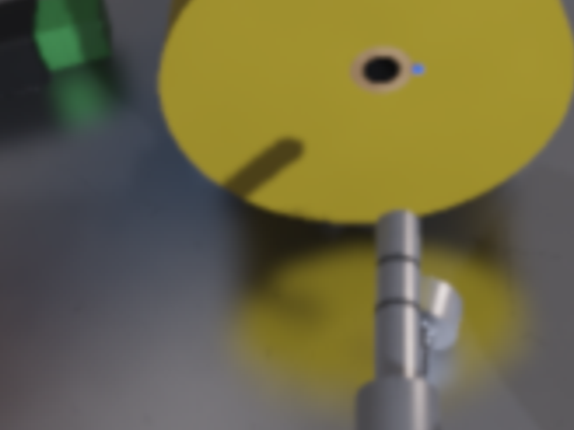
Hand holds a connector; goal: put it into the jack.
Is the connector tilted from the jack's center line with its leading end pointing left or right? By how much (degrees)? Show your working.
Leading end at (397, 218)
30 mm back along its center line: (397, 395)
If it were straight, that would be at (415, 395)
The difference has a component of 17.7 px left
At about 7.49 px/mm, that's 17.7 / 7.49 = 2.4 mm
Its rear end leans asin(2.4 / 30) = 5° that way, so its leading end points right
Final answer: 5° right
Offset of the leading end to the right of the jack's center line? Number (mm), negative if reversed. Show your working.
Leading end at (397, 218), jack at (381, 70)
Gap along the axis ≈ 33.8 mm
Pushed straight in, it lands at (382, 70)
Its miss has a component of 0.9 px right
Scale that way ≈ 5.74 px/mm
Offset = 0.9 / 5.74 = 0.2 mm
Final answer: +0.2
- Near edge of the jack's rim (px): (380, 55)
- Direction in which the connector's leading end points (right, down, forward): [0.00, -0.90, 0.44]
